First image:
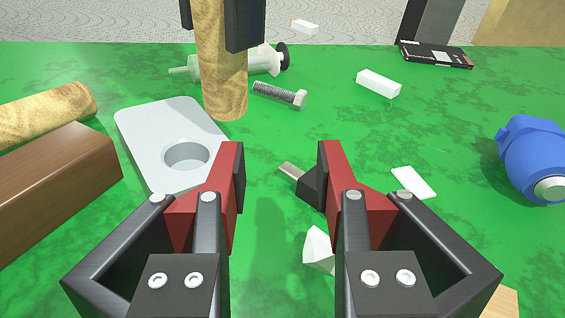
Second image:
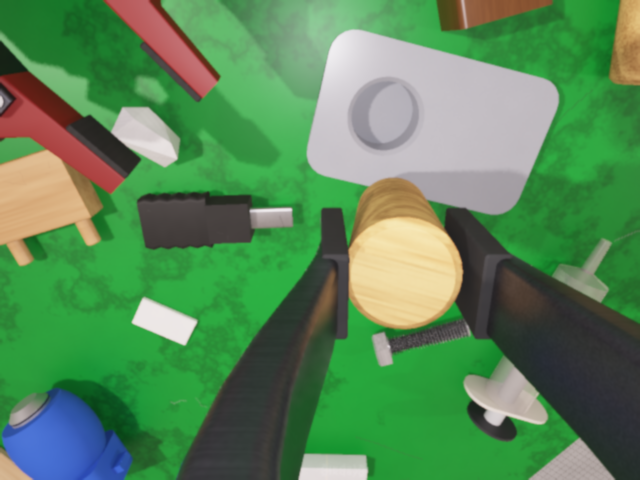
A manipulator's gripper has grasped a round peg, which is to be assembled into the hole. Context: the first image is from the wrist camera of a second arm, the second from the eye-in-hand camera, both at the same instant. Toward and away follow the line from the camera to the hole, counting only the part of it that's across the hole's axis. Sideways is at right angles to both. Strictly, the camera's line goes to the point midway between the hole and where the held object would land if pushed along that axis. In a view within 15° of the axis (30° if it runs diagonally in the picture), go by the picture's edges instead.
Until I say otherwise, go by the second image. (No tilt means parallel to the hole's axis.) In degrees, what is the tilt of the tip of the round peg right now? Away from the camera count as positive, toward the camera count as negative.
+11°
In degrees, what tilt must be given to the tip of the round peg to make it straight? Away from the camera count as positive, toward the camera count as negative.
-11°
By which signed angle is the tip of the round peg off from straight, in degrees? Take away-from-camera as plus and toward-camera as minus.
+11°
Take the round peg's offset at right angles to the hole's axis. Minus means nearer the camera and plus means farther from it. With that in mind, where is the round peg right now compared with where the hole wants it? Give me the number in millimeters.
+29 mm
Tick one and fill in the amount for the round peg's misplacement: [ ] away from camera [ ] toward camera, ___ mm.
Away from camera, 29 mm
